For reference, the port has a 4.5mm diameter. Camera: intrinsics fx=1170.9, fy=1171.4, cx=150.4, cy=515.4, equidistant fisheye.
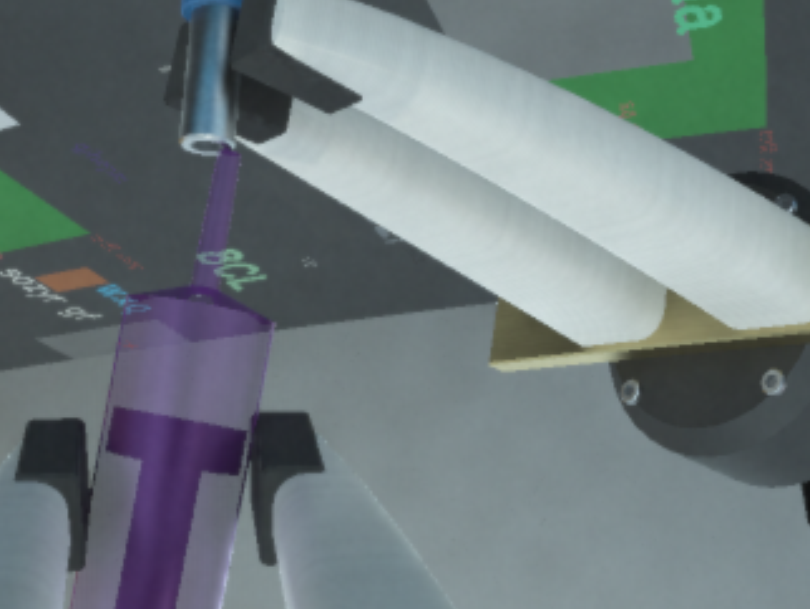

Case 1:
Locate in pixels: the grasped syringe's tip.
(229, 153)
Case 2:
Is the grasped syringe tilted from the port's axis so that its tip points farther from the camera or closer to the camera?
closer
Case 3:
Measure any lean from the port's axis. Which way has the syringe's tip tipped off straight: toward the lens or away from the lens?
Toward the lens, by 7°.
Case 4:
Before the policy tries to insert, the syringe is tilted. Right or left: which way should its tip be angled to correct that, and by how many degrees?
Left, 5 degrees
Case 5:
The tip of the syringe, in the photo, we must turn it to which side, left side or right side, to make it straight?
left
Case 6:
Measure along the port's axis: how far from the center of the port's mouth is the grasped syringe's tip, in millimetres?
0.4 mm
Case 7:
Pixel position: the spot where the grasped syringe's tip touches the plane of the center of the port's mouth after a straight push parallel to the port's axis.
(229, 150)
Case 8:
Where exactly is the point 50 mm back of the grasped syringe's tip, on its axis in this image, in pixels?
(162, 517)
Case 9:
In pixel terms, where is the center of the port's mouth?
(206, 146)
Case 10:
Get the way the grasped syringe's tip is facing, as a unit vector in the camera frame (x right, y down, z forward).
[0.18, -0.98, -0.09]
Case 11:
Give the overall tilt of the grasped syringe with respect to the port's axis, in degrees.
9 deg
